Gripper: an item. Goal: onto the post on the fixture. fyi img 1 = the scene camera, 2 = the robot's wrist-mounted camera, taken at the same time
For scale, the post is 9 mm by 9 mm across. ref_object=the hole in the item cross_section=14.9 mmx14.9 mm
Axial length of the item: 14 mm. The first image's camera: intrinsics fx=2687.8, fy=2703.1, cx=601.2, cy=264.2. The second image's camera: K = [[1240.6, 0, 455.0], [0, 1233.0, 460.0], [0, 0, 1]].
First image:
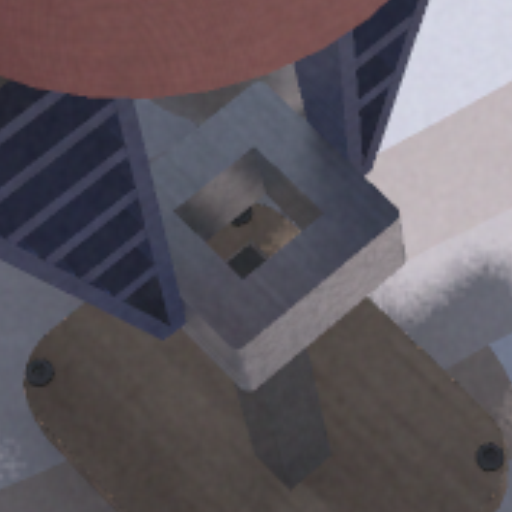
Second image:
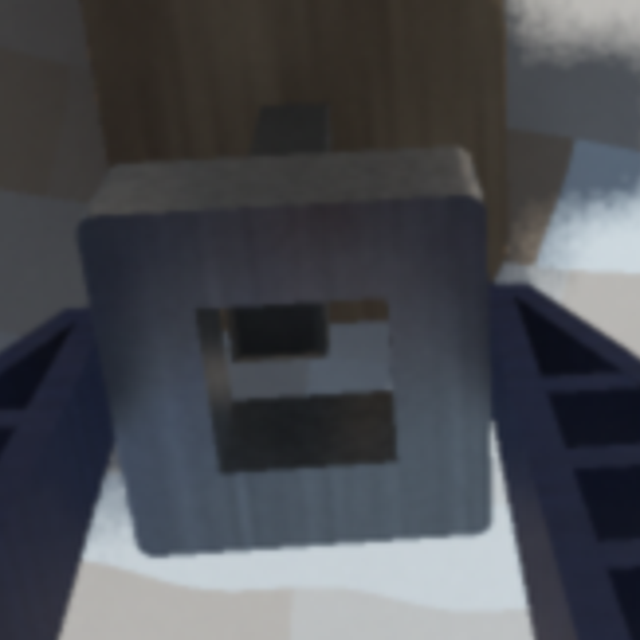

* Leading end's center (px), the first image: [259, 258]
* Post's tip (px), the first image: [246, 275]
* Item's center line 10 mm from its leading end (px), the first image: [251, 225]
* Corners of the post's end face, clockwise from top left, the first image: [212, 274], [249, 244], [281, 275], [244, 306]
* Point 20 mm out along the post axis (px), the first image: [229, 207]
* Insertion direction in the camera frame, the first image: [0.00, 0.46, 0.89]
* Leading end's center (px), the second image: [305, 321]
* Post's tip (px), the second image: [274, 320]
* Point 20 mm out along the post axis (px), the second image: [261, 421]
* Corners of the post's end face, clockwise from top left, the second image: [230, 286], [310, 281], [317, 353], [240, 358]
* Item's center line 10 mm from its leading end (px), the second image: [301, 368]
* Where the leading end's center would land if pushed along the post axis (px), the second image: [305, 316]
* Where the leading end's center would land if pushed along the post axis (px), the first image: [260, 262]
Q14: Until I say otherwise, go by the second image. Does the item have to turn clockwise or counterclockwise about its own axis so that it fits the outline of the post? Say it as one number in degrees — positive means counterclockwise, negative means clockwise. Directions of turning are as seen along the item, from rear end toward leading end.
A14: 0
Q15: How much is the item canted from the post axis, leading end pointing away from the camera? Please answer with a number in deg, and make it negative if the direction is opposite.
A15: 0
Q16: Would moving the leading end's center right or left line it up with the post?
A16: Left
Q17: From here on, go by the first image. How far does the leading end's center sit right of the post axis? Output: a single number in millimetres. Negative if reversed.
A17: 2.4
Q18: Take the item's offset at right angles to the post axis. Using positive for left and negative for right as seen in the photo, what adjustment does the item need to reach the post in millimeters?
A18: +2.4 mm
